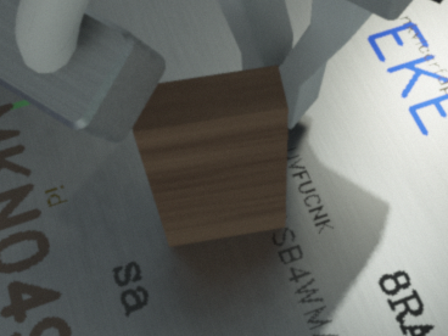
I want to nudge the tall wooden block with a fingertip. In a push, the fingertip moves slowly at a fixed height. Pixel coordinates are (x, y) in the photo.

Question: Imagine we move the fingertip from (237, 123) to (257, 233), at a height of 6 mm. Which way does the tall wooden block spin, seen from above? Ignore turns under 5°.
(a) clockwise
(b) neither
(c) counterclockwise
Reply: a
